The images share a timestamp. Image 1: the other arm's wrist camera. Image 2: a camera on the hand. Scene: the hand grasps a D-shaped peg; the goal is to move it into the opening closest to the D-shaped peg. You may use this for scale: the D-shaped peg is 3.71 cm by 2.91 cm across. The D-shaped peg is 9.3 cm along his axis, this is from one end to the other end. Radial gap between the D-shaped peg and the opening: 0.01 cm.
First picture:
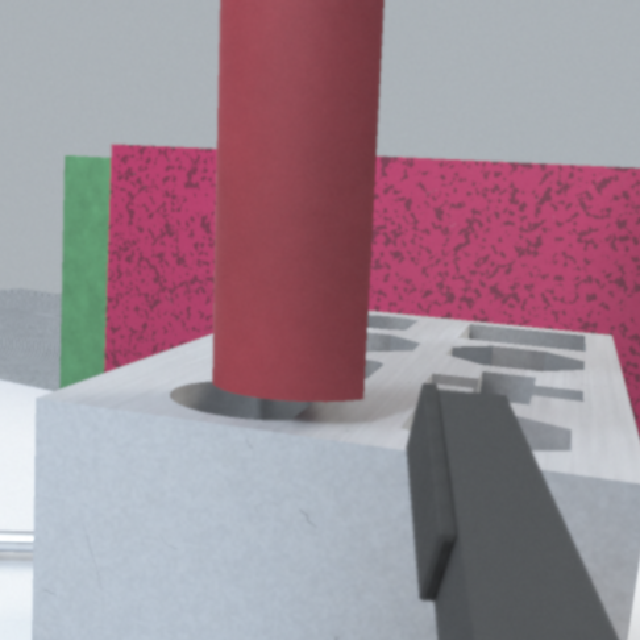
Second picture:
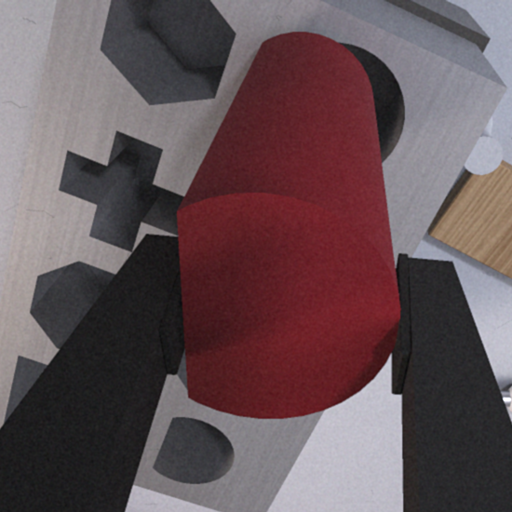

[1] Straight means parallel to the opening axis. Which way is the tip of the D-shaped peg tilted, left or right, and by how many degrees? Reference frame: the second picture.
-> Left, 2 degrees
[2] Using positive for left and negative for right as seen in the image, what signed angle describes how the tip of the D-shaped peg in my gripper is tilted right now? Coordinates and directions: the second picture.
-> 2°
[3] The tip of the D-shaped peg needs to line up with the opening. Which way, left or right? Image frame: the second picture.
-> right
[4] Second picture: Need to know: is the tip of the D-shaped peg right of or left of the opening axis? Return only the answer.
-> left
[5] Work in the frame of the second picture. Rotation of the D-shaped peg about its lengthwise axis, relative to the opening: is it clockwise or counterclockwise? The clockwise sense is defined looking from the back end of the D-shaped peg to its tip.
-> counterclockwise
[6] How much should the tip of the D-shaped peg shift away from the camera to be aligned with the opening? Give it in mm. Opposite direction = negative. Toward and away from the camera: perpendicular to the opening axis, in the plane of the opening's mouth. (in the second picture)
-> 1
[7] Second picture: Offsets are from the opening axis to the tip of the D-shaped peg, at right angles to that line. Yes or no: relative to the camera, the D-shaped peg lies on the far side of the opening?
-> No
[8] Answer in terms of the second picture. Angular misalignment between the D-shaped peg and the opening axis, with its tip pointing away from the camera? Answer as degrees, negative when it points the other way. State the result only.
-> -1
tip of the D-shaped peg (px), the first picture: x=303, y=383
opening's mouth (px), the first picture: x=259, y=398
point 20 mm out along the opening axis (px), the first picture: x=266, y=302
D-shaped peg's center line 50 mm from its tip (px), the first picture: x=312, y=129
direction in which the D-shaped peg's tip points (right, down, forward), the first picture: [-0.03, 0.98, 0.20]
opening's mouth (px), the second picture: x=335, y=114
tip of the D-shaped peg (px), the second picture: x=302, y=106
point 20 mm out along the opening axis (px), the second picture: x=331, y=139
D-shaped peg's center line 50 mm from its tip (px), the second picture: x=287, y=186
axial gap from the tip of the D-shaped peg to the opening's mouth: 4 mm
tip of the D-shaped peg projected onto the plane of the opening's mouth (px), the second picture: x=303, y=101
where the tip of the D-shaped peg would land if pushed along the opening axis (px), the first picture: x=301, y=404
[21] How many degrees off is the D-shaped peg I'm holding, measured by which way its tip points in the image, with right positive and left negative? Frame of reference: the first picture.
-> 2°
